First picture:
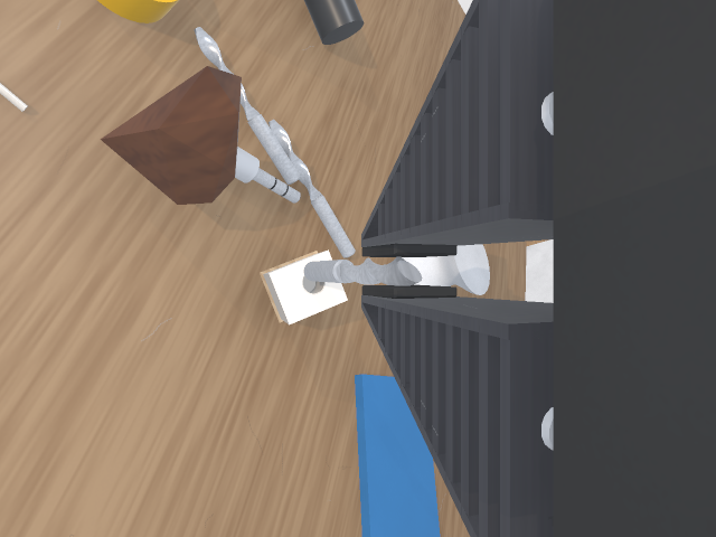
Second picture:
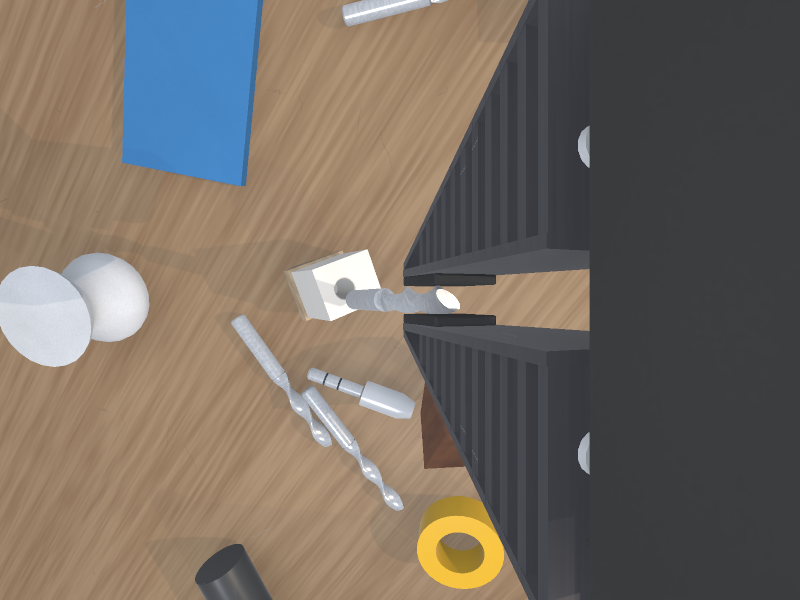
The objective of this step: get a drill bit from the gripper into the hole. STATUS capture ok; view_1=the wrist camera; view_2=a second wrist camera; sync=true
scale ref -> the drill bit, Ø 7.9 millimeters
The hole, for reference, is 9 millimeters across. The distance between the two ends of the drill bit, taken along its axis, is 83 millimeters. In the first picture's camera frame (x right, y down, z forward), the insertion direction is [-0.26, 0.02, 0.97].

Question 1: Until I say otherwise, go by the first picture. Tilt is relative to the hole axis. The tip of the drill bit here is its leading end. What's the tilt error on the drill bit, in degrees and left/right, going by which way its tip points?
7° left
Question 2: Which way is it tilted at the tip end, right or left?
left
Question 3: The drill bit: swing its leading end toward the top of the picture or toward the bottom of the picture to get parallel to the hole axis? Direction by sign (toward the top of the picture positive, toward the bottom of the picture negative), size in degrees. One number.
-1
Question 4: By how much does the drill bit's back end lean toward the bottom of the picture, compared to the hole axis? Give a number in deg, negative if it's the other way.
+1
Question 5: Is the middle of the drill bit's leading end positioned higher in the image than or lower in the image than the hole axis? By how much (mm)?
Higher, 5 mm
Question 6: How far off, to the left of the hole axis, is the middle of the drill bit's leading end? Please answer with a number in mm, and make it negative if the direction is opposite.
+2
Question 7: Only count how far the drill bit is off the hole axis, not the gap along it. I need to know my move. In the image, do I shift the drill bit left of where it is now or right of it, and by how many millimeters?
Right of it, 2 mm
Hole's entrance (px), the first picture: (313, 282)
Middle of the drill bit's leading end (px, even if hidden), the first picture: (312, 271)
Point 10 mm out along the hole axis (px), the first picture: (318, 282)
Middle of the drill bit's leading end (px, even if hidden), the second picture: (354, 299)
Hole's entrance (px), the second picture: (345, 288)
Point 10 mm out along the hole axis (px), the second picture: (354, 288)
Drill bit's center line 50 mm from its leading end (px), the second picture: (399, 299)
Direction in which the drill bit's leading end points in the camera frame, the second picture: [-0.37, 0.00, 0.93]
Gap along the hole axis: 7 mm
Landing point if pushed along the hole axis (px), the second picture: (348, 299)
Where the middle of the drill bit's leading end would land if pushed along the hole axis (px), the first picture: (310, 271)
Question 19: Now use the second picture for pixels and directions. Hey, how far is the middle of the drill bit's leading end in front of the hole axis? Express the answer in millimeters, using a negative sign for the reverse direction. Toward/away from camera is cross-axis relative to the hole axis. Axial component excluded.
-2
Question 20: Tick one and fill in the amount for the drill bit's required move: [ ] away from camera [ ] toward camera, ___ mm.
Toward camera, 2 mm
